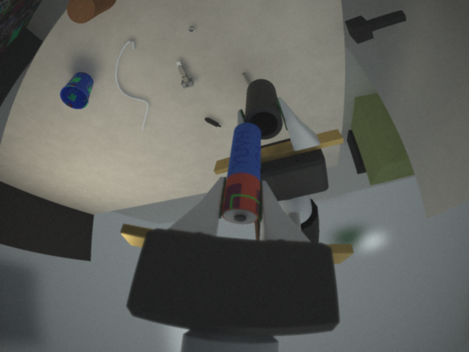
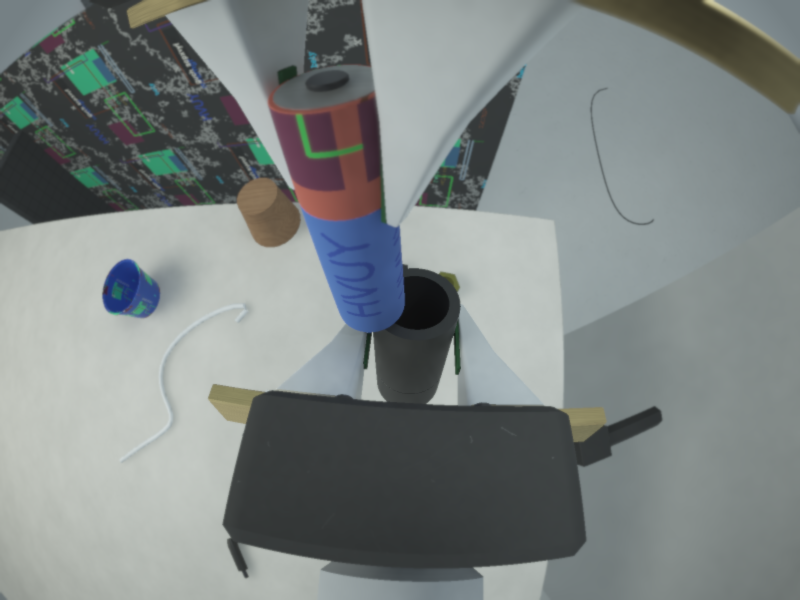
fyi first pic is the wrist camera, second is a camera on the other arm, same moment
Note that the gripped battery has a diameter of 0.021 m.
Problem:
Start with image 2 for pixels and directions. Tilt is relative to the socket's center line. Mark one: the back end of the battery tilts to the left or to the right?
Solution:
left

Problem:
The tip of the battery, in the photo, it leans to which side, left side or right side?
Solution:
right

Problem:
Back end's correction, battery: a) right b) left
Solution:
a

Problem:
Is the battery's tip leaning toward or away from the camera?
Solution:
It's leaning away from the camera.

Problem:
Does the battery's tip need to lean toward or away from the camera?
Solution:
It needs to lean toward the camera.

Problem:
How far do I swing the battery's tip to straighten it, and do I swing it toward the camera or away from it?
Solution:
5°, toward the camera

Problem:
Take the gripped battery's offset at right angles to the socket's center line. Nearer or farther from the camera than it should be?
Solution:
nearer

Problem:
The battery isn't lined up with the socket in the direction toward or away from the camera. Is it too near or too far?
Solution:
Too near

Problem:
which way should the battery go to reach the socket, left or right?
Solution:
right

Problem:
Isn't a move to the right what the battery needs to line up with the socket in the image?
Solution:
Yes

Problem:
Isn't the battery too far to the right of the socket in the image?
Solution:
No
